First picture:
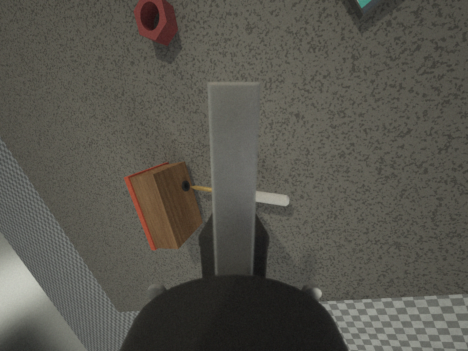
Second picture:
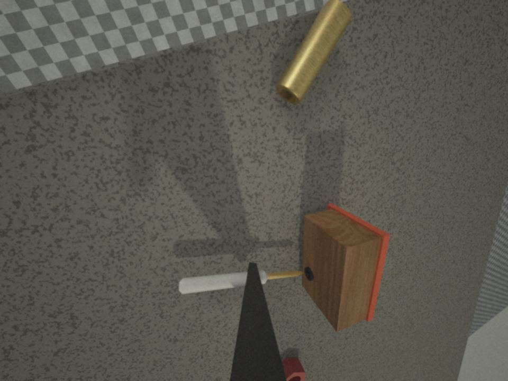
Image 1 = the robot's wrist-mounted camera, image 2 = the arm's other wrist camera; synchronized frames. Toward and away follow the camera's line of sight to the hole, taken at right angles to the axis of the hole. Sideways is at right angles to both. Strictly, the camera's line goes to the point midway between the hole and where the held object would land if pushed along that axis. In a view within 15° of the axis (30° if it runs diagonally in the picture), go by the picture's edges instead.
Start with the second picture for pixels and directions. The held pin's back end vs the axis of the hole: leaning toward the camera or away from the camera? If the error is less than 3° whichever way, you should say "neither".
toward
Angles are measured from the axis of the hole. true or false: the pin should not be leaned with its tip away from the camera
true
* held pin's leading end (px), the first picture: (190, 186)
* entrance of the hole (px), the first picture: (186, 185)
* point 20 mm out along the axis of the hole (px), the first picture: (205, 183)
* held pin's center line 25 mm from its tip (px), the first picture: (215, 190)
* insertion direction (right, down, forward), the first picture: [-0.92, 0.11, 0.38]
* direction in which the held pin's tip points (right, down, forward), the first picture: [-0.94, -0.11, 0.31]
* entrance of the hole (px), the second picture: (307, 274)
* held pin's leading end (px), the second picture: (303, 272)
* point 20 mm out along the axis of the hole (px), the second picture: (283, 282)
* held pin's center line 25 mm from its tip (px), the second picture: (273, 275)
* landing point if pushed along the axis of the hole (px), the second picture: (306, 271)
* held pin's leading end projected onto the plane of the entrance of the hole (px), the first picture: (188, 186)
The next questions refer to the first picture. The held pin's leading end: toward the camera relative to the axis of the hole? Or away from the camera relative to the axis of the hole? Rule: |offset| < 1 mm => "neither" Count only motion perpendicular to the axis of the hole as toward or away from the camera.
away
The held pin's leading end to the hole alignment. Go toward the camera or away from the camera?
toward
